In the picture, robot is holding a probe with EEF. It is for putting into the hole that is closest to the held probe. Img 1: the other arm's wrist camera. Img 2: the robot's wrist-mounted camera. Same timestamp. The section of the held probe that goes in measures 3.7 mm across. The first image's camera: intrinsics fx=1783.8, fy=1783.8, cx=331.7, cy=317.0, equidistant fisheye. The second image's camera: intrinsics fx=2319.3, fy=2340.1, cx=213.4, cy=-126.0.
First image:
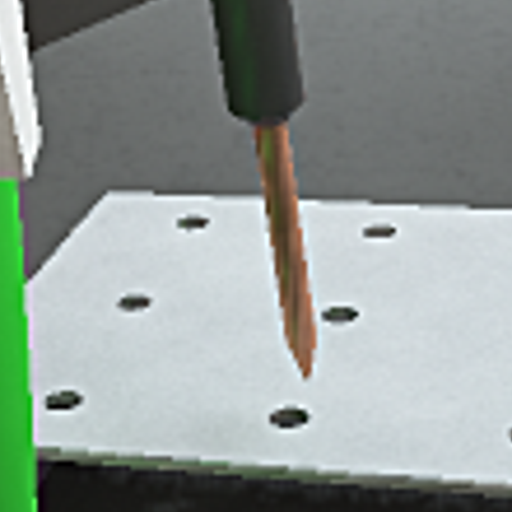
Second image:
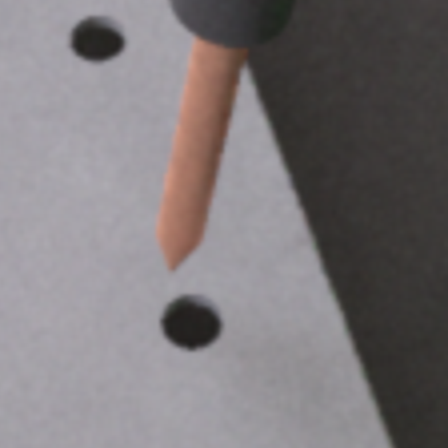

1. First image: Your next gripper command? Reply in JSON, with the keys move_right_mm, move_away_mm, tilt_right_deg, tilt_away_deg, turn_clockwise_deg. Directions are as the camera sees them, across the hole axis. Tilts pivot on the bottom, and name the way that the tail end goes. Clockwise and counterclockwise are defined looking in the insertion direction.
{"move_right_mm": -2.4, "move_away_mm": -0.3, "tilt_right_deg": 5, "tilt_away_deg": 6, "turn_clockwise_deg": 0}
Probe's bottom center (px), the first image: (307, 379)
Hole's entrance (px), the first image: (289, 417)
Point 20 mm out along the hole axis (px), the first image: (280, 266)
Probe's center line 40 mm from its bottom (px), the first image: (262, 75)
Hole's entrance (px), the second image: (192, 321)
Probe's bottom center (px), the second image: (171, 268)
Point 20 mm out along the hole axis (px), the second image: (187, 186)
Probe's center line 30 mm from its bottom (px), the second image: (219, 52)
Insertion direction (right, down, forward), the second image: [0.01, 0.64, 0.77]
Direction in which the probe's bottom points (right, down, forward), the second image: [-0.12, 0.63, 0.77]
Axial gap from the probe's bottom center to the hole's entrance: 5 mm
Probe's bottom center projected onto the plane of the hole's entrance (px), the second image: (173, 300)
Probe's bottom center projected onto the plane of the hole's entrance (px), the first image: (309, 415)
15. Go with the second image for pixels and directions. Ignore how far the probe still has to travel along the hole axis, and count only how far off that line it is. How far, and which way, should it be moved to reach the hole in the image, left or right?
1 mm right
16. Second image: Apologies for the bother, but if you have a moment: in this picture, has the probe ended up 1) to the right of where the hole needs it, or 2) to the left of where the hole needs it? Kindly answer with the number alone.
2
